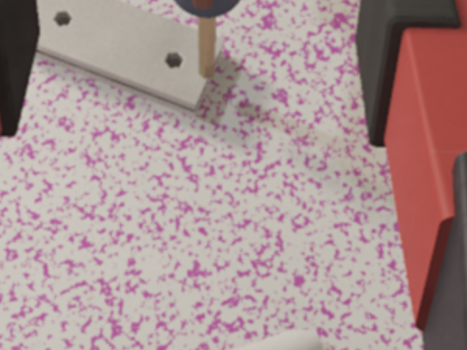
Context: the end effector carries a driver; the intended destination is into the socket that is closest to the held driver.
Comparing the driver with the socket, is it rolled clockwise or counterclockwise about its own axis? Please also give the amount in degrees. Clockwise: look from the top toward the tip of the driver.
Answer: 7° counterclockwise
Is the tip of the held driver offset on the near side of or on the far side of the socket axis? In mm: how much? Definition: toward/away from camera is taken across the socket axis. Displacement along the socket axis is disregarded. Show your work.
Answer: Tip at [206, 72], socket at [174, 60]
Gap along the axis ≈ 6.7 mm
Pushed straight in, it lands at [205, 81]
Its miss has a component of 19.1 px to the near side
Scale that way ≈ 2.77 px/mm
Offset = 19.1 / 2.77 = 6.9 mm
Final answer: 6.9 mm to the near side
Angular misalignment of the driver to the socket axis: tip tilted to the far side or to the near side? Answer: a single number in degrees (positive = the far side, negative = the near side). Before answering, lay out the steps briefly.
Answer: If it were straight, the driver would be seen about 26° from end-on
It's seen about 25° from end-on
Its top leans 26 - 25 = 1° to the near side, so its tip points to the far side
Final answer: 1
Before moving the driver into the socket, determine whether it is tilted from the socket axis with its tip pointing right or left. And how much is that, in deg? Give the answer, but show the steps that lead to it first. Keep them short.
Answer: Tip at [206, 72]
30 mm back along its center line: [207, 29]
If it were straight, that would be at [211, 27]
The difference has a component of 4.0 px left
At about 3.43 px/mm, that's 4.0 / 3.43 = 1.2 mm
Its top leans asin(1.2 / 30) = 2° that way, so its tip points right
Final answer: 2° right
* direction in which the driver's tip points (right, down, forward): [0.00, 0.46, 0.89]
